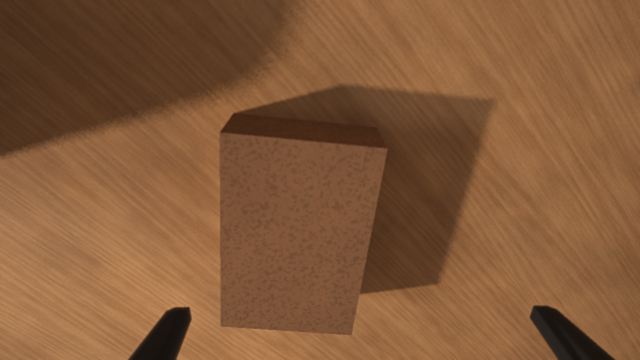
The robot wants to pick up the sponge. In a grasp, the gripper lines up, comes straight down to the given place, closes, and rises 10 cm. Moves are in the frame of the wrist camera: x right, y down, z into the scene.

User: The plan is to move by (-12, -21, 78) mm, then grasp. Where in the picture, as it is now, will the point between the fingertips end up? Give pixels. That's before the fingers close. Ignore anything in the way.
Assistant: (317, 205)

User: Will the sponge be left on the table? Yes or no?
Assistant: No
